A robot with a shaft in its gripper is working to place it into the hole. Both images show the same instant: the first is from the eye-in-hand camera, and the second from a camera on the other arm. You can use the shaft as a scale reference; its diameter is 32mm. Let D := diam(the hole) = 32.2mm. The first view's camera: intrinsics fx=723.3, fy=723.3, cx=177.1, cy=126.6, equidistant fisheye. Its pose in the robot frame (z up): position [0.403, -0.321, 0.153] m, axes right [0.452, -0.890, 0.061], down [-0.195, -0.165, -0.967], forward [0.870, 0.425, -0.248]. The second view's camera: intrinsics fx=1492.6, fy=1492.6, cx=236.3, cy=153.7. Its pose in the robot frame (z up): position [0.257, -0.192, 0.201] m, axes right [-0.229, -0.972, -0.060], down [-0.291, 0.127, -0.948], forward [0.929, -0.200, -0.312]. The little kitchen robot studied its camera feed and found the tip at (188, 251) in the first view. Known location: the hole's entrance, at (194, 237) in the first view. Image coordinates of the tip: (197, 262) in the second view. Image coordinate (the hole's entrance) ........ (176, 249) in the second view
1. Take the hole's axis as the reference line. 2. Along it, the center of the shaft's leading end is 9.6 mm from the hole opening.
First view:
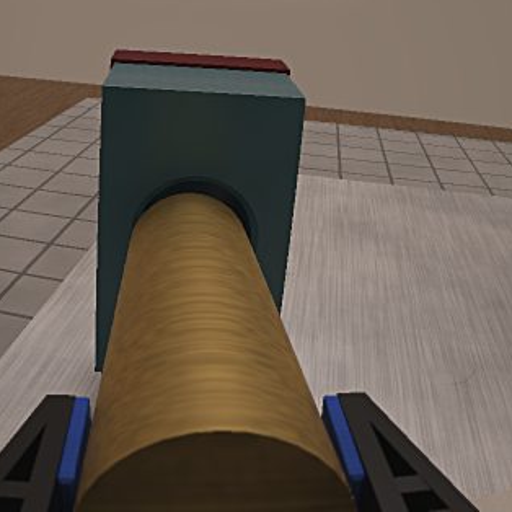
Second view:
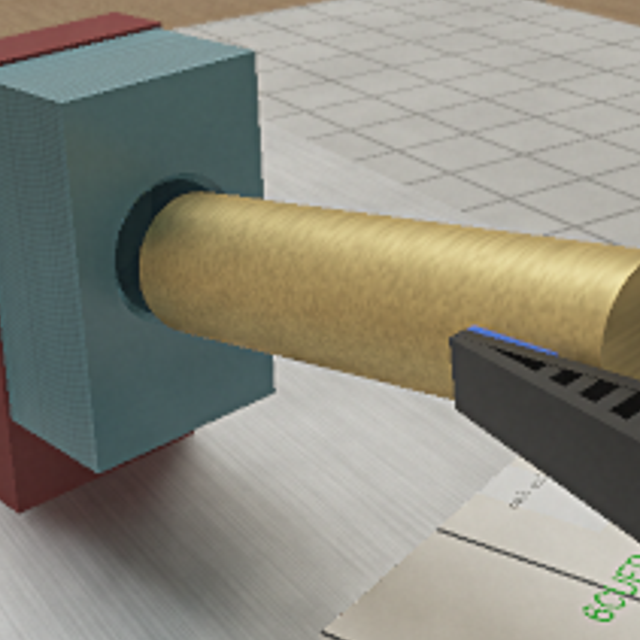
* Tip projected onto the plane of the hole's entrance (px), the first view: (188, 237)
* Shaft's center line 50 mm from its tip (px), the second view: (349, 291)
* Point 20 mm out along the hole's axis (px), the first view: (195, 267)

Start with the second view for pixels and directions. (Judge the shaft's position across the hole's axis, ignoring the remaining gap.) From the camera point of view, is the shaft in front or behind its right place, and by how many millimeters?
In front, 1.3 mm

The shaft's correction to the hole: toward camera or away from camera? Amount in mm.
Away from camera, 1.3 mm.

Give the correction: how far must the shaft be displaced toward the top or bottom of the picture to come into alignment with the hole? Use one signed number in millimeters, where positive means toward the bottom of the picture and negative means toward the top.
-1.0 mm

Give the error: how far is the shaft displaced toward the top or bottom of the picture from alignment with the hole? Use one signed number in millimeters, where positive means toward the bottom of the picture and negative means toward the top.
+1.0 mm

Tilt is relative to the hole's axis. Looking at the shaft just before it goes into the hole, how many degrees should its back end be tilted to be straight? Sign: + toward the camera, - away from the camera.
-5°
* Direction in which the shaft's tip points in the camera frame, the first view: [-0.01, -0.10, 0.99]
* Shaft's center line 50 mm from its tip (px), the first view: (194, 318)
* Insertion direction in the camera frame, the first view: [0.00, -0.25, 0.97]

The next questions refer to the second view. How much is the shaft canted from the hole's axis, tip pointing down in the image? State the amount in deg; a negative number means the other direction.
7

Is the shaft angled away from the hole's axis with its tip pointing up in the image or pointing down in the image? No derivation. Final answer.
Down
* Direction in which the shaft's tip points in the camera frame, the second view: [-0.63, -0.06, 0.78]
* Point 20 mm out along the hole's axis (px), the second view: (232, 271)
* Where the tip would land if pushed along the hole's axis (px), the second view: (171, 251)

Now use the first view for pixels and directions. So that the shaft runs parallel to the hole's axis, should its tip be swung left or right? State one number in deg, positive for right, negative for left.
1

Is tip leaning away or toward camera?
away
